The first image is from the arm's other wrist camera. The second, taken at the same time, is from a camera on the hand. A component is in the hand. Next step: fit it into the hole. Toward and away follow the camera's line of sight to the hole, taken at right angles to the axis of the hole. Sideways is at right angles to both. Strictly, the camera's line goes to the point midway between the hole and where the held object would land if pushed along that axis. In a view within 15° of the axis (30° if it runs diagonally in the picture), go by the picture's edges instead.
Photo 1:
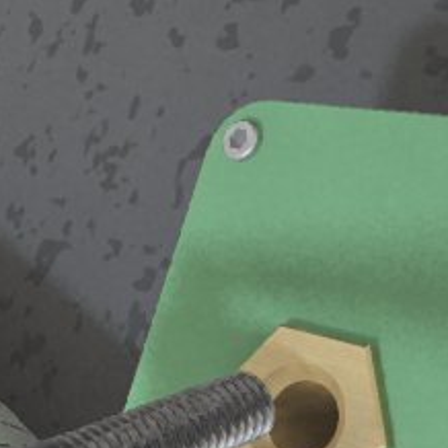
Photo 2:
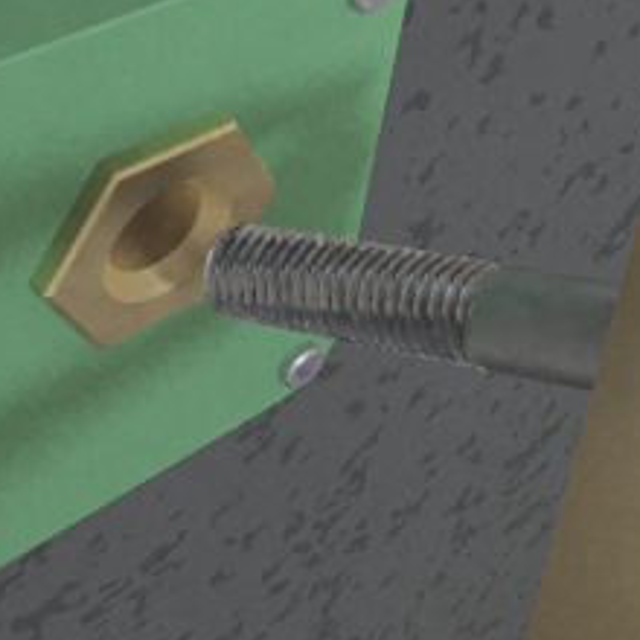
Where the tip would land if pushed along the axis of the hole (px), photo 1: (277, 411)

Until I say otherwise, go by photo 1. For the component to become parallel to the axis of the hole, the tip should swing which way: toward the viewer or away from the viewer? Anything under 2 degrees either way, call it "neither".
Away
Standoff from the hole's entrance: 5 mm
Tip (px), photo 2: (236, 269)
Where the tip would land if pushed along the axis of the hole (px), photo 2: (192, 229)

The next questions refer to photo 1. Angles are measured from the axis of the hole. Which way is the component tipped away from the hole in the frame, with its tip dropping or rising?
rising

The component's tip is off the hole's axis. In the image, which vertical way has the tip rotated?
Up
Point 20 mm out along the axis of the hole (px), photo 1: (187, 388)
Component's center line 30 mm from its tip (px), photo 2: (545, 326)
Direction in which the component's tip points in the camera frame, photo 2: [-0.87, -0.12, 0.48]
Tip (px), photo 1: (250, 404)
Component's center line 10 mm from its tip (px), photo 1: (179, 430)
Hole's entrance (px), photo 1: (294, 417)
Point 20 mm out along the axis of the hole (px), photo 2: (339, 394)
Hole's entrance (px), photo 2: (169, 240)

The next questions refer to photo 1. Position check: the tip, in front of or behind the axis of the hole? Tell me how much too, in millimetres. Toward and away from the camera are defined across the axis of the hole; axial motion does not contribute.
Behind, 2 mm

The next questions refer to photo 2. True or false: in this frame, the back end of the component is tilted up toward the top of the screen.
True
